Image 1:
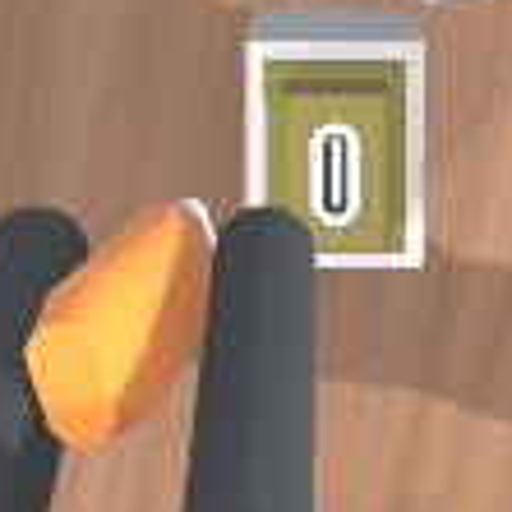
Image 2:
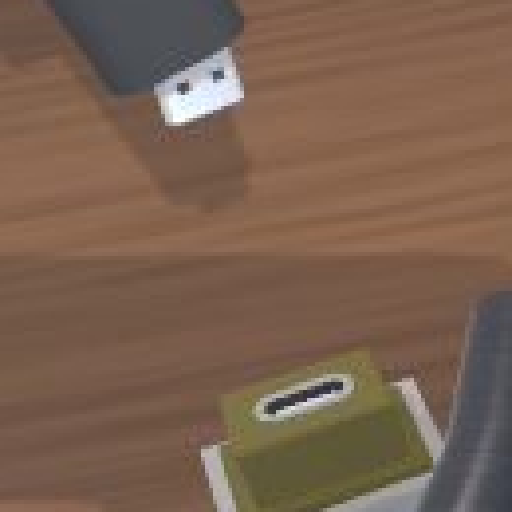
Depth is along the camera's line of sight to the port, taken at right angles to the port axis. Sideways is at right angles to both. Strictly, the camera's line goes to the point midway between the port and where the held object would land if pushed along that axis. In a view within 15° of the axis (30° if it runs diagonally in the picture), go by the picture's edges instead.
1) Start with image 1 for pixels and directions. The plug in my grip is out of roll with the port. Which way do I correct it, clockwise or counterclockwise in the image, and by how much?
Clockwise, by 19°.
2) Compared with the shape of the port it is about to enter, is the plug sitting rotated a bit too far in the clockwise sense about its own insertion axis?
No
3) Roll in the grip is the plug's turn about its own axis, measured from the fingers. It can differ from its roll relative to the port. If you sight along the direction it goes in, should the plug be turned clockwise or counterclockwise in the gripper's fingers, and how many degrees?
Clockwise, 19 degrees
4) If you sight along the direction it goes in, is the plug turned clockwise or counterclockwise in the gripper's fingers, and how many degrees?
Counterclockwise, 19 degrees
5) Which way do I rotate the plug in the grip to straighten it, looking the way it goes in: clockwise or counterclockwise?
clockwise
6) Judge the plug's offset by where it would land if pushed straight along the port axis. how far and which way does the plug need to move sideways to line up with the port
11.4 mm right
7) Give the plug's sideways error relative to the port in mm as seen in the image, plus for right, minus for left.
-11.4 mm
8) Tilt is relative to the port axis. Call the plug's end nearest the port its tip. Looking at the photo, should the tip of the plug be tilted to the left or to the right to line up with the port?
To the left.
